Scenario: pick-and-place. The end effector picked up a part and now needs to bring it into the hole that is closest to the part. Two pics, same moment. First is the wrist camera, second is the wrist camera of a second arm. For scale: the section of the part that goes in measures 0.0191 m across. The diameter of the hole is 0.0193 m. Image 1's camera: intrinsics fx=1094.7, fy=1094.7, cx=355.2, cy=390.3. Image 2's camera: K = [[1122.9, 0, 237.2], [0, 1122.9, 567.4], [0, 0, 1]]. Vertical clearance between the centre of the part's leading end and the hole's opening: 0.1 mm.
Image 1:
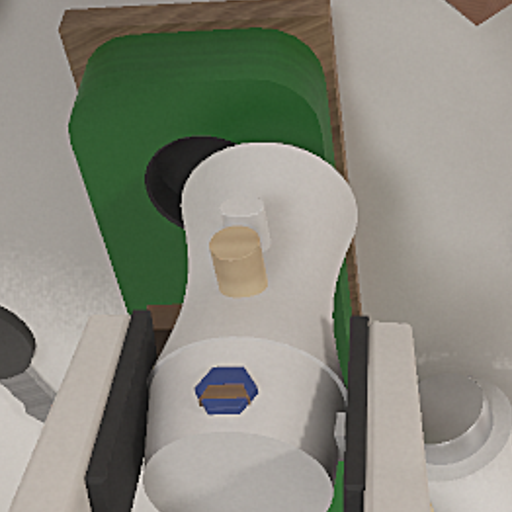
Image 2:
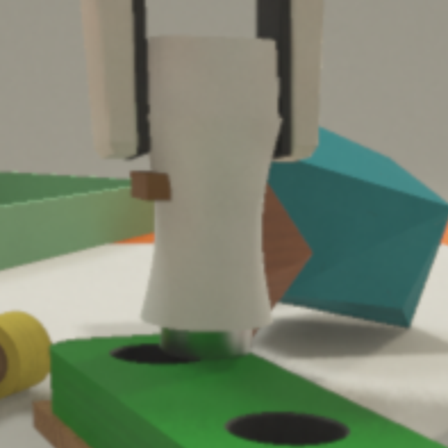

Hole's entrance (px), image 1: [208, 187]
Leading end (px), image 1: [272, 186]
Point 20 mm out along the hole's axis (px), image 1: [193, 275]
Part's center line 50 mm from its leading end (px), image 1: [244, 435]
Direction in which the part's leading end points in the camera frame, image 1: [0.03, -0.77, 0.64]
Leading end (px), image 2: [205, 350]
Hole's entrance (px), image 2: [159, 353]
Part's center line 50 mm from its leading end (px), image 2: [211, 88]
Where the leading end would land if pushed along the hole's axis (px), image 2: [205, 350]
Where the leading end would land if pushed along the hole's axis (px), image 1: [272, 186]
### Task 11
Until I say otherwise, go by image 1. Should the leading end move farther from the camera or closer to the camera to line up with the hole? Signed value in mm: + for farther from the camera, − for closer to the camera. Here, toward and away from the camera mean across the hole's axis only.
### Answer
2.5
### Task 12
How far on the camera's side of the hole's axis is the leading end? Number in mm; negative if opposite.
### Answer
2.5
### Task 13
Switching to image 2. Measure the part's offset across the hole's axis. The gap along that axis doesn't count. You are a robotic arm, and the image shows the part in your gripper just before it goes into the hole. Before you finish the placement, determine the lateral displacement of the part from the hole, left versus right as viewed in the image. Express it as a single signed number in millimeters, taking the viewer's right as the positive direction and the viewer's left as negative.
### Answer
+9.6 mm
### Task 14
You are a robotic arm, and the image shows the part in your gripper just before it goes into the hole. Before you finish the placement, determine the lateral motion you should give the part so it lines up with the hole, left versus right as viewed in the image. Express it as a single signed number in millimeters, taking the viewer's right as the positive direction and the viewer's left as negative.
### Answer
-9.6 mm
